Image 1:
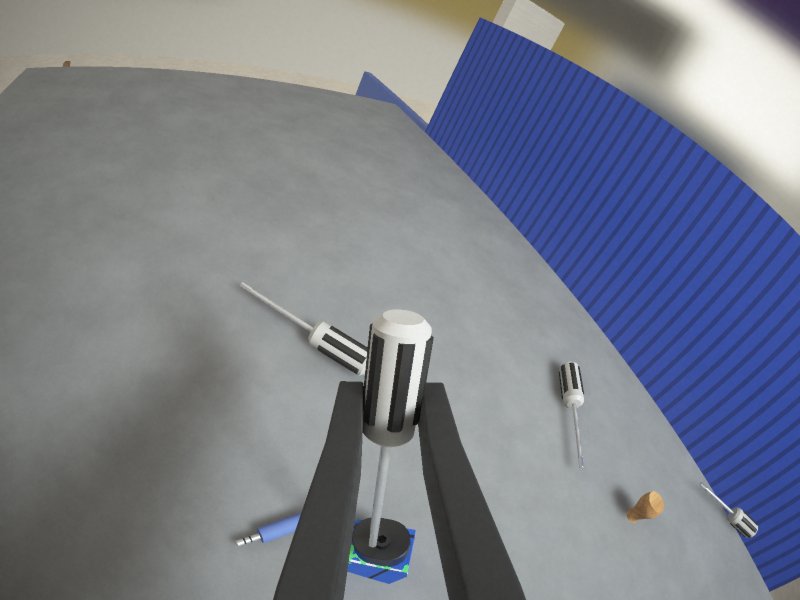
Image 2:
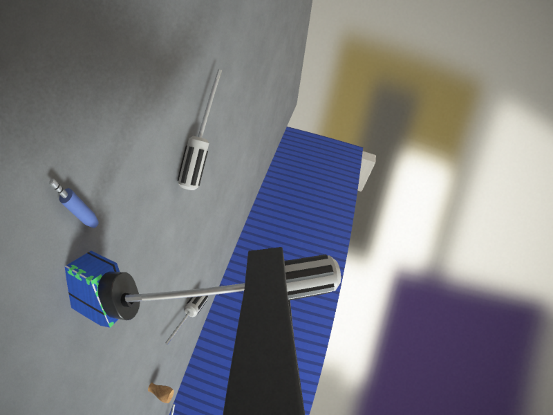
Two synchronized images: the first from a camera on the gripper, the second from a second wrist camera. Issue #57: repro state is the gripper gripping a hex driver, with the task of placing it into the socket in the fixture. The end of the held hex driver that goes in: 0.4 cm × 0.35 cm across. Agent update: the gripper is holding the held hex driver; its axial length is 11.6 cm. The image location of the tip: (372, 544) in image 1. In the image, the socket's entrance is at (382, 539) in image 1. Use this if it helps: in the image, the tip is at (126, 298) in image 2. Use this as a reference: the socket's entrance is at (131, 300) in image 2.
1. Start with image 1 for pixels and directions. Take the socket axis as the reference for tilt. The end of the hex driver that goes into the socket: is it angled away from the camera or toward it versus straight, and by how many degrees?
Toward the camera, 18°
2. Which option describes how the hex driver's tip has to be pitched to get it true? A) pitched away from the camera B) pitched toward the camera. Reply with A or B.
A
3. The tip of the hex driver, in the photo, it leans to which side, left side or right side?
left
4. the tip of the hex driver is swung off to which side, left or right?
left
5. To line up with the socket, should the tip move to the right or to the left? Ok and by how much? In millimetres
Right, 4.8 mm
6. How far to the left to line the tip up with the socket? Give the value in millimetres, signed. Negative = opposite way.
-4.8
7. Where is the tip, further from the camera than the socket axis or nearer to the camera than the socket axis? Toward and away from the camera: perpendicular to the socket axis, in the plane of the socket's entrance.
Nearer
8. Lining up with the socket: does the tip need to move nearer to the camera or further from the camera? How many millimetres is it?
Further, 2.7 mm
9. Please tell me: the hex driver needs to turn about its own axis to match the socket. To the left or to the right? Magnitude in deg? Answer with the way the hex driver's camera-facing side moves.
Can't tell exactly from this view: probably between 19° left and 12° right. A closer look or another angle would help.
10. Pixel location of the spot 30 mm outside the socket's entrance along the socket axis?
(380, 515)
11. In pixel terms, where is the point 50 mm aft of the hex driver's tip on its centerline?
(382, 469)
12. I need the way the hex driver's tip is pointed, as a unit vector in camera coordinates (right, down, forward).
[-0.12, 0.94, 0.32]
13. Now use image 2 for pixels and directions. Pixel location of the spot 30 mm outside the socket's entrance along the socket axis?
(175, 304)
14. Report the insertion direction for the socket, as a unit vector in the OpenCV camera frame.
[-0.98, 0.08, 0.20]
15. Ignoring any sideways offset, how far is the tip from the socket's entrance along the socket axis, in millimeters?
0.7 mm
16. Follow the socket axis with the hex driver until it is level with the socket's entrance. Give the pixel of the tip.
(125, 298)
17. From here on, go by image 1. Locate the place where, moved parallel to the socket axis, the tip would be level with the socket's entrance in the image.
(372, 545)
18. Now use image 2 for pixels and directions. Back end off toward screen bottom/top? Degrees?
Toward screen top, 9°
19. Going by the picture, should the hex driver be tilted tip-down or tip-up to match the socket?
tip-up
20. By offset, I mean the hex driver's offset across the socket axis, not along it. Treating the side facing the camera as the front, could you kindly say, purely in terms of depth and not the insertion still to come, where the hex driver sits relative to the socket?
In front of it
